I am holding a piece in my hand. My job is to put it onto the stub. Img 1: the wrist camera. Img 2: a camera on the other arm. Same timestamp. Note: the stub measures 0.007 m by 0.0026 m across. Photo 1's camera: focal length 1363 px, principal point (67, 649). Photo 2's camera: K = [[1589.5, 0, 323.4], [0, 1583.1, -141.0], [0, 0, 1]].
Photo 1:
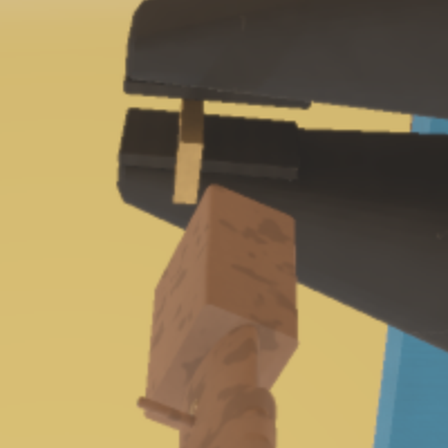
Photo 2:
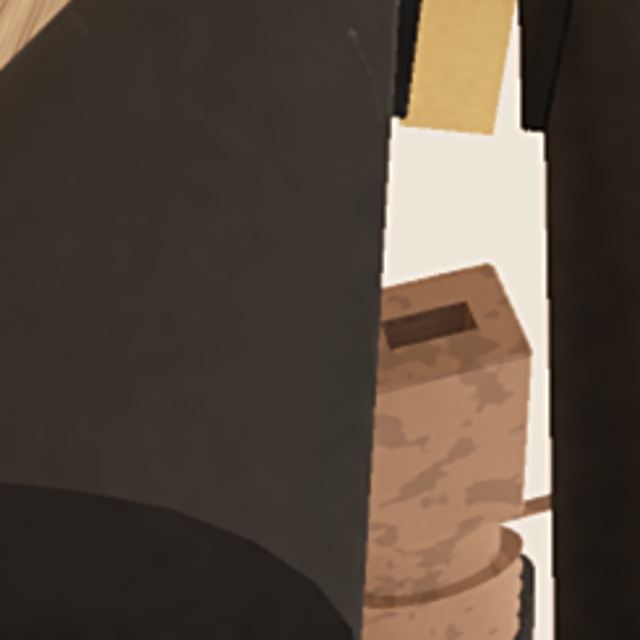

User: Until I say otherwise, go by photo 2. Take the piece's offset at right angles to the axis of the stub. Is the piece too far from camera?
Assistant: No
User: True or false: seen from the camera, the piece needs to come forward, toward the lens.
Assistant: False
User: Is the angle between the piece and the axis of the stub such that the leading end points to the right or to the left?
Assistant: Left
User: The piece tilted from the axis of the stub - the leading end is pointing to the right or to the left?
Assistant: Left
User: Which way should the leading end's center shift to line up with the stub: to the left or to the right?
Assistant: Left
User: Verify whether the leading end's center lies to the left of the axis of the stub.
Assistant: No
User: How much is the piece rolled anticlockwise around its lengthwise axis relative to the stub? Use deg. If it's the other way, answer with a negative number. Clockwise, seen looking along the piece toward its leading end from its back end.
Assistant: -19
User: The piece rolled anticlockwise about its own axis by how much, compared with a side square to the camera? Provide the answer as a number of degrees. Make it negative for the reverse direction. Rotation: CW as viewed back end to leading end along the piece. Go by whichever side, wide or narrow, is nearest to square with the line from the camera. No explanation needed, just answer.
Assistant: -18
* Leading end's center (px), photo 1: (222, 255)
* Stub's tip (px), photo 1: (187, 173)
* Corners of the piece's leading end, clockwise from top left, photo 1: (210, 180), (296, 217), (234, 324), (152, 291)
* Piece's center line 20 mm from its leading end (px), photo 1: (219, 369)
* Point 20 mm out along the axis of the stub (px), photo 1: (183, 251)
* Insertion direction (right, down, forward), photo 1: [0.09, -0.66, 0.74]
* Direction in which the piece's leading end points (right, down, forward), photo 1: [0.09, -0.73, 0.67]
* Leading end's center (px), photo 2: (428, 325)
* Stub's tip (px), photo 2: (445, 118)
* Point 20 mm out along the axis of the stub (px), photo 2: (420, 292)
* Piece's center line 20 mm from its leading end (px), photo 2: (428, 474)
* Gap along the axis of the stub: 18.7 mm
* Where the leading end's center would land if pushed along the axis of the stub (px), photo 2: (454, 160)
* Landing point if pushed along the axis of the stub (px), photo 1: (223, 182)
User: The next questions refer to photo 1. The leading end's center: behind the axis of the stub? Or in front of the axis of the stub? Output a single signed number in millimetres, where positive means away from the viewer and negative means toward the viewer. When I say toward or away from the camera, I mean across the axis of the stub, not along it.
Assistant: 1.0
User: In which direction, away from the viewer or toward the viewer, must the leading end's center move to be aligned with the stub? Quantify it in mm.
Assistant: 1.0 mm toward
